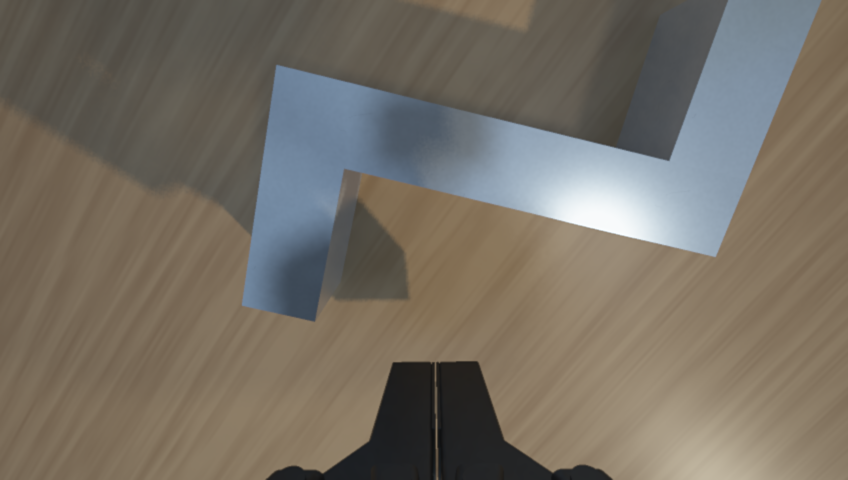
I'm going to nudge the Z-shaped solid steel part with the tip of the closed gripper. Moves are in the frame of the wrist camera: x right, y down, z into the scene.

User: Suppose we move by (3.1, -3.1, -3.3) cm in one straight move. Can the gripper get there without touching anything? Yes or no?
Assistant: Yes

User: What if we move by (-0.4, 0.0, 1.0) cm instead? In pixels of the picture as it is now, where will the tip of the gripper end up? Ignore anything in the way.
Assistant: (418, 371)

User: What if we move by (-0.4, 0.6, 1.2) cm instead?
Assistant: (416, 394)
